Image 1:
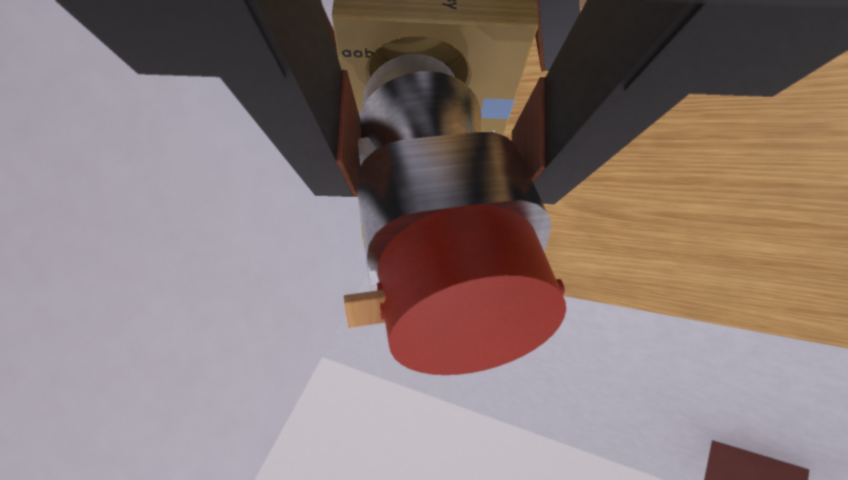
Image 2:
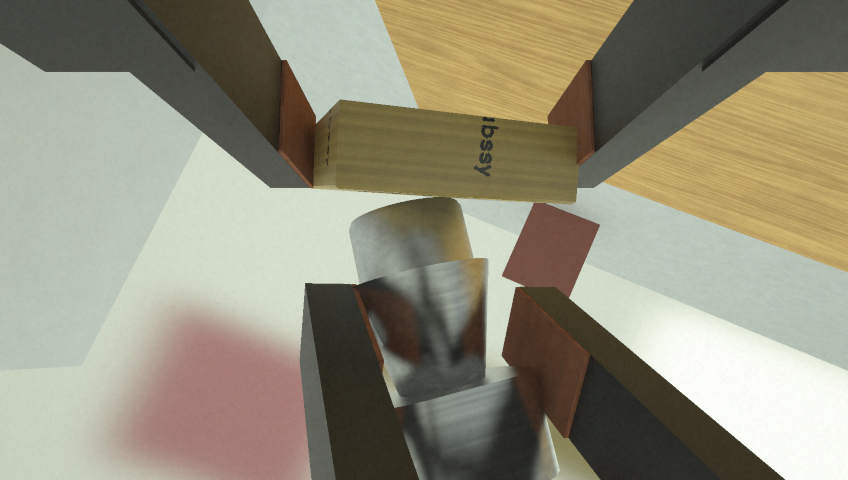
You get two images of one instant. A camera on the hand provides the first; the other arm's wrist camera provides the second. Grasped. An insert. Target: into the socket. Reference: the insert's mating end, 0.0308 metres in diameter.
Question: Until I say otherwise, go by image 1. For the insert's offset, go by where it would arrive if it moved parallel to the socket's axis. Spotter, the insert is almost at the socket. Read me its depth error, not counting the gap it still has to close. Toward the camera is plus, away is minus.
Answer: -3.3 mm
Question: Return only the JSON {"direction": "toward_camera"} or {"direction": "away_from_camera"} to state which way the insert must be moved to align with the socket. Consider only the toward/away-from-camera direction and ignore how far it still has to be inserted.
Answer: {"direction": "toward_camera"}
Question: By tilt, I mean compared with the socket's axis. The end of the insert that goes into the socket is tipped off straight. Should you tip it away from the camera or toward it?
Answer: toward
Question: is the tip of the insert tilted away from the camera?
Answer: yes
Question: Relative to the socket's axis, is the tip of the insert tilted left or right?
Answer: left
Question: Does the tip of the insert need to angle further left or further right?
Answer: Further right
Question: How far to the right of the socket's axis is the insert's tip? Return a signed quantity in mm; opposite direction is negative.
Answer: -2.3
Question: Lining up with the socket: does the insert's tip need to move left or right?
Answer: right
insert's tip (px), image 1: [410, 96]
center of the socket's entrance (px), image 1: [418, 75]
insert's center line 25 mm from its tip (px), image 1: [424, 144]
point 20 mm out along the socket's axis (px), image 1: [416, 128]
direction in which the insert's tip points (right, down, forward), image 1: [-0.17, -0.74, 0.64]
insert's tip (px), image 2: [404, 214]
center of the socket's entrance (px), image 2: [417, 194]
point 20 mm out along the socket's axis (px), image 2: [412, 270]
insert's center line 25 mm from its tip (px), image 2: [424, 306]
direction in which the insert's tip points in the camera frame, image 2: [-0.22, -0.96, 0.17]
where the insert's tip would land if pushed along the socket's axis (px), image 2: [405, 194]
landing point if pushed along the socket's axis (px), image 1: [410, 82]
